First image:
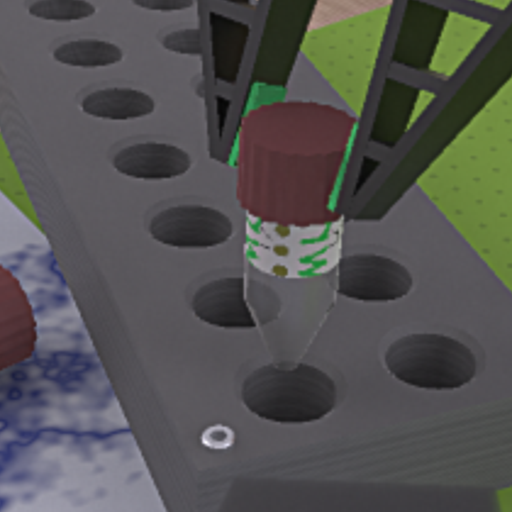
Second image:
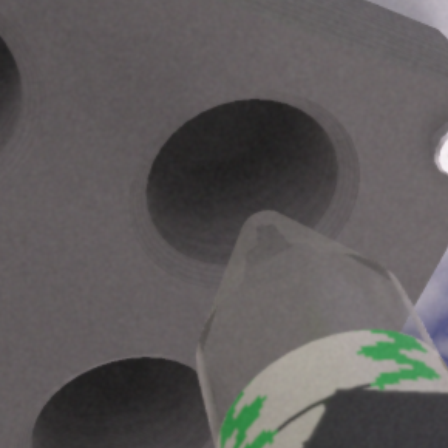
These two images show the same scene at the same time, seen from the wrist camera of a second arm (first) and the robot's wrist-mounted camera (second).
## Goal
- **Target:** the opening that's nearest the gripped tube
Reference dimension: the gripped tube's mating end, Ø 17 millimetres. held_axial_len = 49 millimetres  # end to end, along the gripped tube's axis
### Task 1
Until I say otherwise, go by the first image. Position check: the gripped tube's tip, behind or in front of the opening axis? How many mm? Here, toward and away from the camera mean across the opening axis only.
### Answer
behind, 0.6 mm
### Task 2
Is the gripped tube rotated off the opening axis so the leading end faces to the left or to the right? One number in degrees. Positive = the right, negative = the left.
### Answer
+1
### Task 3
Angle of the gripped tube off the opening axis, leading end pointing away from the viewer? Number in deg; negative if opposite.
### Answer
-2
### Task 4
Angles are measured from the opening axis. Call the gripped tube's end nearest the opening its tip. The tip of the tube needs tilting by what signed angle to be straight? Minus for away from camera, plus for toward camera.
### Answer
-2°
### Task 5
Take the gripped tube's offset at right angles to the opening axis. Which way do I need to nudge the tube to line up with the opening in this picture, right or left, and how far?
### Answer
Right, 1.2 mm
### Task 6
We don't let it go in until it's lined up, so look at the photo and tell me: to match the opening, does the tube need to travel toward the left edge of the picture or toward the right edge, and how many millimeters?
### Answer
Toward the right edge, 1.2 mm
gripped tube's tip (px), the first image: (285, 364)
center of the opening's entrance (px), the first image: (290, 385)
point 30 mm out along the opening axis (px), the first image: (300, 250)
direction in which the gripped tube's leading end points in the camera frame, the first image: [-0.09, 0.92, 0.38]
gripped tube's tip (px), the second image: (264, 230)
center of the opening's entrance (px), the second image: (250, 194)
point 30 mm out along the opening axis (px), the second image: (349, 418)
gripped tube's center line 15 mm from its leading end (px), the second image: (306, 338)
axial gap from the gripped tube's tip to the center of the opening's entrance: 4.3 mm
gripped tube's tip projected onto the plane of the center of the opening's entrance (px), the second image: (253, 205)
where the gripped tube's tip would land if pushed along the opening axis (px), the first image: (284, 382)
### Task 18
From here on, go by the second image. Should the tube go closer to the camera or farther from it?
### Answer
Closer
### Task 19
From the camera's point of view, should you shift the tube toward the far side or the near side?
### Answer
The near side
